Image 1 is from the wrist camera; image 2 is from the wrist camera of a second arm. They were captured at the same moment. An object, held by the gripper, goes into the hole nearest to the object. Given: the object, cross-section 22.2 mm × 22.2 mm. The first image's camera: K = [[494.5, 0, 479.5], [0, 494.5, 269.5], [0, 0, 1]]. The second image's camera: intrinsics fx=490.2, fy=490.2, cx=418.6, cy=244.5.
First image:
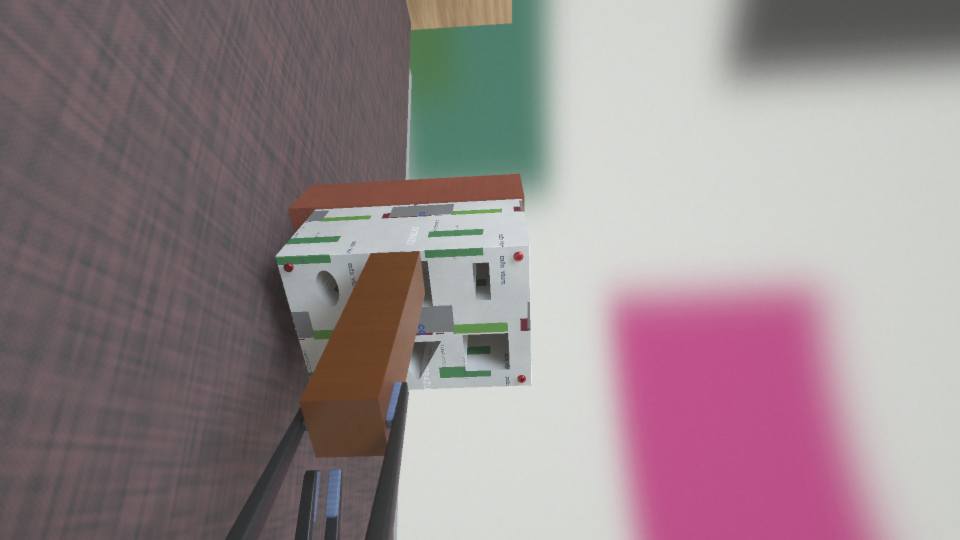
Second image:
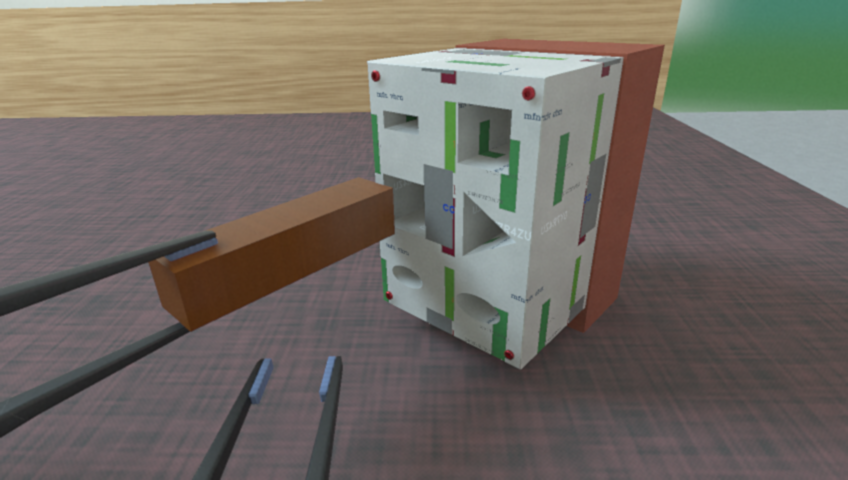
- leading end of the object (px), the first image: [398, 273]
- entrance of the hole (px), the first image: [404, 285]
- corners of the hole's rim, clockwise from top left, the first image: [373, 263], [427, 260], [433, 306], [382, 308]
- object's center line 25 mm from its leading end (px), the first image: [388, 302]
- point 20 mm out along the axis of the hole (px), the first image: [397, 307]
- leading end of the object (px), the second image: [376, 205]
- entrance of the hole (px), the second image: [404, 205]
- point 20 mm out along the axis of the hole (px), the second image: [371, 219]
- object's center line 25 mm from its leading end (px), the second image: [333, 223]
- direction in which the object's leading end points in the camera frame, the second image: [0.67, -0.35, 0.66]
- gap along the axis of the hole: 7.2 mm
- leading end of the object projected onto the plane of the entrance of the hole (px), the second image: [388, 200]
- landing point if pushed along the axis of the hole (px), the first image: [400, 266]
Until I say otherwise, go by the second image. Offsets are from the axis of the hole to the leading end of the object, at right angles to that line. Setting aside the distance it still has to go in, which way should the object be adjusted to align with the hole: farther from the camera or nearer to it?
Nearer
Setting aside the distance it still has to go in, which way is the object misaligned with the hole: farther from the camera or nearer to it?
Farther
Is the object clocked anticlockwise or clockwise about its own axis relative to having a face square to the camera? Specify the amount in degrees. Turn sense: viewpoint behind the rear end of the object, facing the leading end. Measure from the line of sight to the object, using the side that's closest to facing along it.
29 deg clockwise
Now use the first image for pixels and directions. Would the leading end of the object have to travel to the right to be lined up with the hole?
yes
